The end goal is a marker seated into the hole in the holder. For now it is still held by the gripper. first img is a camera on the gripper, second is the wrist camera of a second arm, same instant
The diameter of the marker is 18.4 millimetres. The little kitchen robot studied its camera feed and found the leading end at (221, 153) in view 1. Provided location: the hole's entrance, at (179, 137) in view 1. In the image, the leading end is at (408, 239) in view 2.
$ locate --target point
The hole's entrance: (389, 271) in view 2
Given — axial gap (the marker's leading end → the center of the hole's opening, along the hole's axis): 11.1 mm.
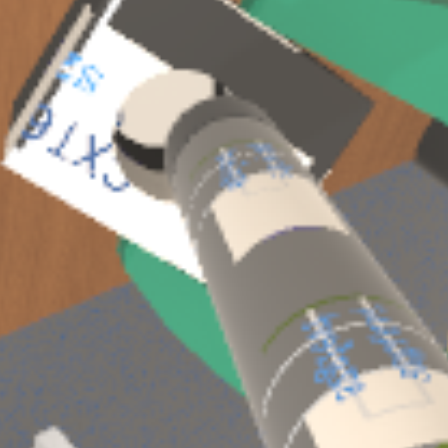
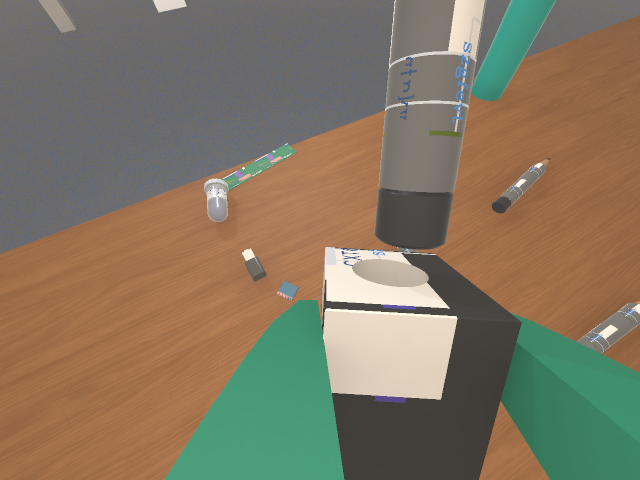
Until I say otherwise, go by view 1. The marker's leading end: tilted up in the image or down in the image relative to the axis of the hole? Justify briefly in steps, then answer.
Leading end at (221, 153)
50 mm back along its center line: (284, 270)
If it were straight, that would be at (278, 253)
The difference has a component of 17.8 px down in the image
At about 8.21 px/mm, that's 17.8 / 8.21 = 2.2 mm
Its tail end leans asin(2.2 / 50) = 3° that way, so its leading end points up in the image
Final answer: up
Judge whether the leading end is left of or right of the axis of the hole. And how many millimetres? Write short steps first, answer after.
Leading end at (221, 153), hole at (179, 137)
Gap along the axis ≈ 11.1 mm
Pushed straight in, it lands at (212, 138)
Its miss has a component of 32.7 px right
Scale that way ≈ 6.04 px/mm
Offset = 32.7 / 6.04 = 5.4 mm
Final answer: 5.4 mm right
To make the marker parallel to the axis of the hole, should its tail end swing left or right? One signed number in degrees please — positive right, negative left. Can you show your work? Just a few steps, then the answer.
Leading end at (221, 153)
50 mm back along its center line: (284, 270)
If it were straight, that would be at (278, 253)
The difference has a component of 6.6 px right
At about 8.44 px/mm, that's 6.6 / 8.44 = 0.8 mm
Its tail end leans asin(0.8 / 50) = 1° that way, so its leading end points left
Final answer: -1
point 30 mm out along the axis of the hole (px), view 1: (201, 184)
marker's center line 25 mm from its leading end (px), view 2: (420, 141)
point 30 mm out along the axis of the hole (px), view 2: (402, 166)
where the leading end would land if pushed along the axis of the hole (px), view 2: (403, 277)
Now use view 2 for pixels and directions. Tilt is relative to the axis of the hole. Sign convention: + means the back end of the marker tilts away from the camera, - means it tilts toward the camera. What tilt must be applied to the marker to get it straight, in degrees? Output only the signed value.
+2
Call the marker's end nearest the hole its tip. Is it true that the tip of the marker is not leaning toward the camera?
Yes
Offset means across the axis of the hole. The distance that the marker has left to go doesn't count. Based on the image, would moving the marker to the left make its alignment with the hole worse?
No
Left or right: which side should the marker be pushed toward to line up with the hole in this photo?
left
